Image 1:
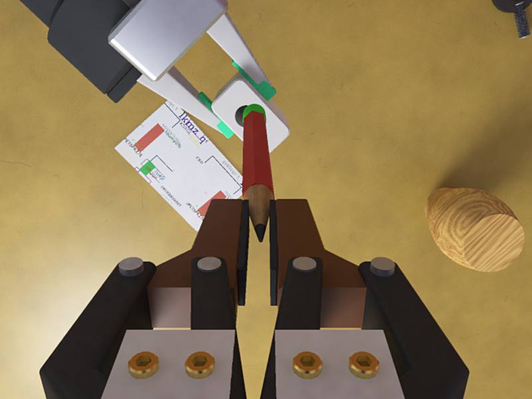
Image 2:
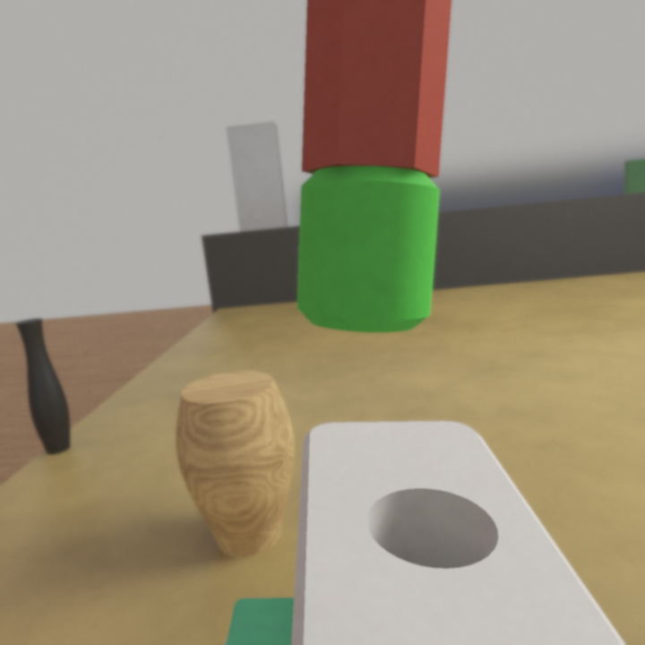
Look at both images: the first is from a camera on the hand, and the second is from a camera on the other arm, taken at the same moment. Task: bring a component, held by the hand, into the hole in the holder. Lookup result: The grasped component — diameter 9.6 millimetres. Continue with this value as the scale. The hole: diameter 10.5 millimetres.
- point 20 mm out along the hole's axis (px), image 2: (441, 282)
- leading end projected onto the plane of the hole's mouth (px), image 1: (254, 106)

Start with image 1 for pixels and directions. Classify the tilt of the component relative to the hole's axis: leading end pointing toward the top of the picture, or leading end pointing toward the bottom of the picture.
up

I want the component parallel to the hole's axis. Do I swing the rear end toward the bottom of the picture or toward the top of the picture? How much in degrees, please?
up, 5 deg
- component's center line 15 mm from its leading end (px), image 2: (373, 106)
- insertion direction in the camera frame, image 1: [-0.02, -0.35, 0.93]
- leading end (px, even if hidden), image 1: (254, 114)
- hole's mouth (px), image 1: (246, 116)
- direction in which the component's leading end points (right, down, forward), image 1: [-0.04, -0.44, 0.90]
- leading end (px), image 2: (362, 323)
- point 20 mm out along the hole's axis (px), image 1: (245, 125)
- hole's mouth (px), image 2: (431, 523)

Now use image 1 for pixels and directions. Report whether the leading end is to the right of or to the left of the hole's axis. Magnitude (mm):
right, 3.9 mm

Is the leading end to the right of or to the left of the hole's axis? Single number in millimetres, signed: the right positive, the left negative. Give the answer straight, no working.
3.9
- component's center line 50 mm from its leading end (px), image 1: (256, 156)
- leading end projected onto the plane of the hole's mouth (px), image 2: (360, 528)

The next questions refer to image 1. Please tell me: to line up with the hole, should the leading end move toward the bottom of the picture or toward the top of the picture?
down

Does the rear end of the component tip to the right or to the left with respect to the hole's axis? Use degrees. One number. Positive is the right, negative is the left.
1

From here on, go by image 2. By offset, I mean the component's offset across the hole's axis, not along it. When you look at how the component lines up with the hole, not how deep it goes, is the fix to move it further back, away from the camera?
Yes

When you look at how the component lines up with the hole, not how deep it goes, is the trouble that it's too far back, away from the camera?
No
